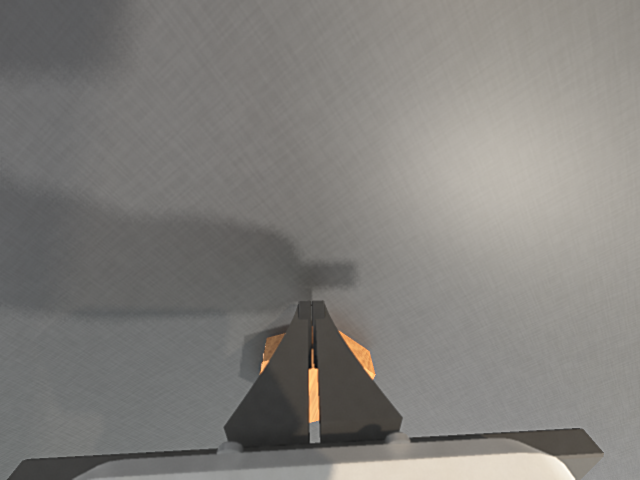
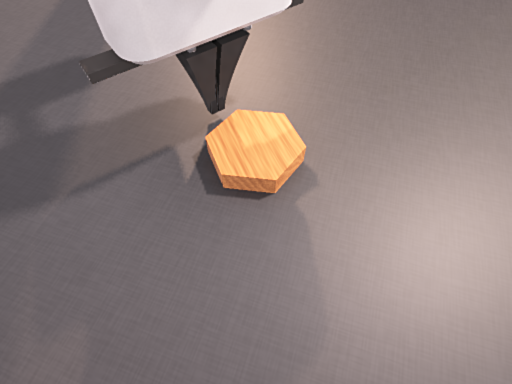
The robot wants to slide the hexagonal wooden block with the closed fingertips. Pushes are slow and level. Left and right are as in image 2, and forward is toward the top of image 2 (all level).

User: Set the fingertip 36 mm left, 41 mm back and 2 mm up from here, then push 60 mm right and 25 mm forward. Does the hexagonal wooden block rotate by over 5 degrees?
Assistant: Yes
